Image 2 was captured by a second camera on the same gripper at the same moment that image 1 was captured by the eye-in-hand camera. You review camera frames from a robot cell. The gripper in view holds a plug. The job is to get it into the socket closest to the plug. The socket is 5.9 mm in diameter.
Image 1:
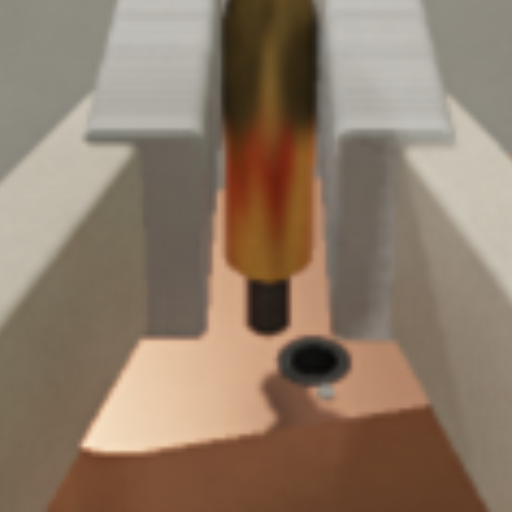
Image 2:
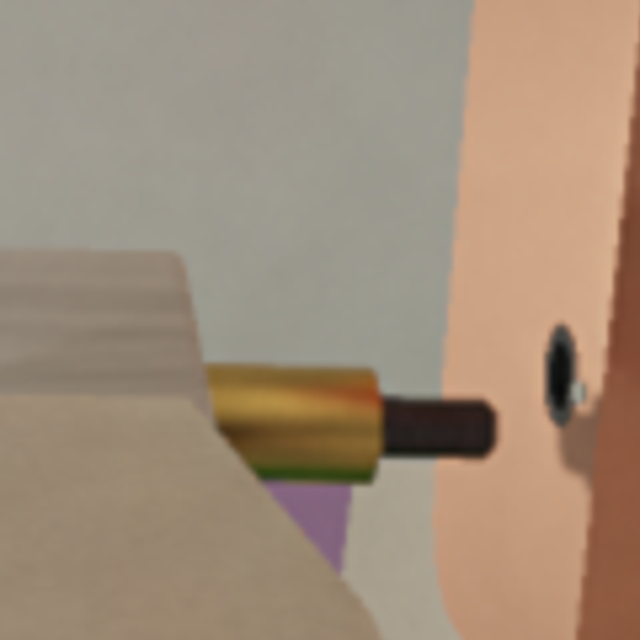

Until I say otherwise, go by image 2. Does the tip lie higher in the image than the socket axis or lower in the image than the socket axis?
lower
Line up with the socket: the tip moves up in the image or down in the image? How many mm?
up, 4.8 mm
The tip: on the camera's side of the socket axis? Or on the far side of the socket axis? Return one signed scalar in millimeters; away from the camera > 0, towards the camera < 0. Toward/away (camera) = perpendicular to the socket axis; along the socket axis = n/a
2.9
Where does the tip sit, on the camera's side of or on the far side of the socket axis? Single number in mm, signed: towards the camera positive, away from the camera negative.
-2.9
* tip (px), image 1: [267, 326]
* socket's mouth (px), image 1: [313, 360]
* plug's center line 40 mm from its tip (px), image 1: [270, 33]
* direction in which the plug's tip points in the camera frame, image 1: [-0.01, 0.91, 0.42]
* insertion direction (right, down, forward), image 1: [-0.01, 0.91, 0.42]
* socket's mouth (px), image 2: [560, 375]
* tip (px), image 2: [493, 429]
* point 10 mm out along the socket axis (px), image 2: [445, 372]
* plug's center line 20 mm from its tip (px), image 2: [267, 423]
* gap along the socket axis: 4.9 mm
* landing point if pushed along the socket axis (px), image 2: [548, 431]
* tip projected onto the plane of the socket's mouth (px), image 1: [267, 358]
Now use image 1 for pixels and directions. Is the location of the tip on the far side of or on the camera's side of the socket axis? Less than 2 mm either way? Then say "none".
none
